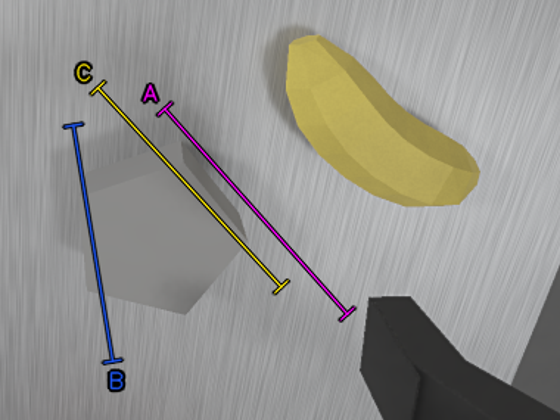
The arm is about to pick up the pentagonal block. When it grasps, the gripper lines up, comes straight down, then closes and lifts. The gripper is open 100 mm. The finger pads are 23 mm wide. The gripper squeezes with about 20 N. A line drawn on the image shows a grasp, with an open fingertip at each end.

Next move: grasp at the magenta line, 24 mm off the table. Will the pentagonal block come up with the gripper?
No
